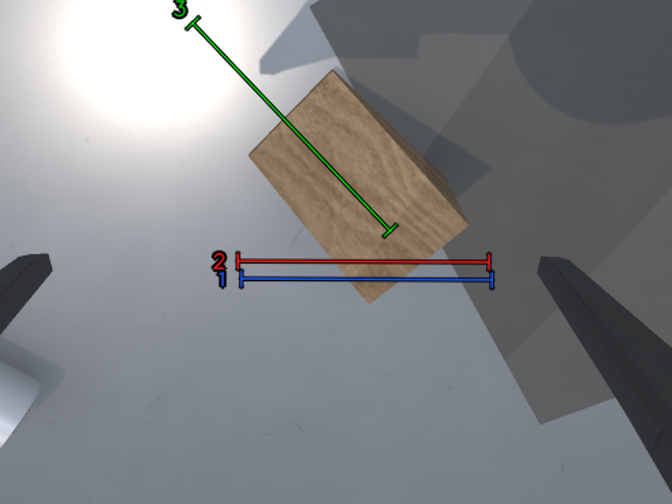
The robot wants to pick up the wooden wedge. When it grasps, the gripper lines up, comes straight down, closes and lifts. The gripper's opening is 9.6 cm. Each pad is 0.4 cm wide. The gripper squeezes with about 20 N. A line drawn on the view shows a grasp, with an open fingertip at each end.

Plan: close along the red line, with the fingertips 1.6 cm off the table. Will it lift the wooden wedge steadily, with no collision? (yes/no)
no
